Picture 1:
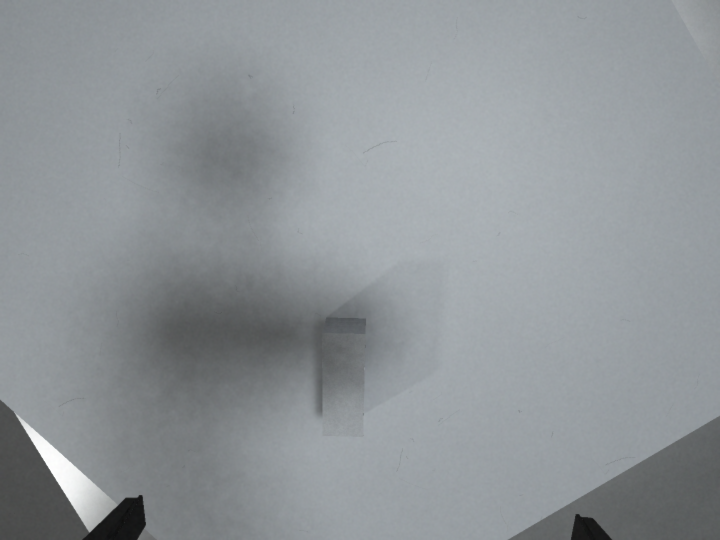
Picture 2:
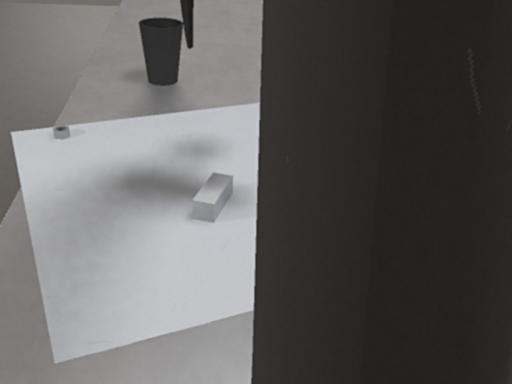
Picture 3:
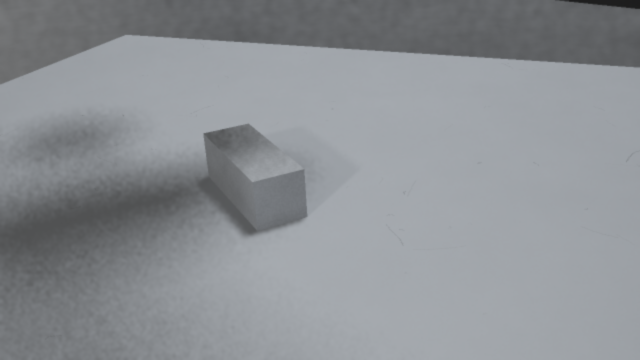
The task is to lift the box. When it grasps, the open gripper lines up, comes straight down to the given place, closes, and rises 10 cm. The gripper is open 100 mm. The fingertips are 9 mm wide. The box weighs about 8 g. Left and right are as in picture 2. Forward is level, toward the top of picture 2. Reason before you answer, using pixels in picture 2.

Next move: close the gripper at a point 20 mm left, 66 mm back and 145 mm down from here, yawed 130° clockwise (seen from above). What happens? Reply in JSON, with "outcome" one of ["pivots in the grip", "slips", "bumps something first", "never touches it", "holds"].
Open fingertips: (168, 228) and (254, 202)
Their height above the table: 7 mm
Way in: clear.
The fingers overlap it by 15 mm from their tips.
They meet a corner or a slope.
That's too steep for friction to hold.
Answer: {"outcome": "slips"}
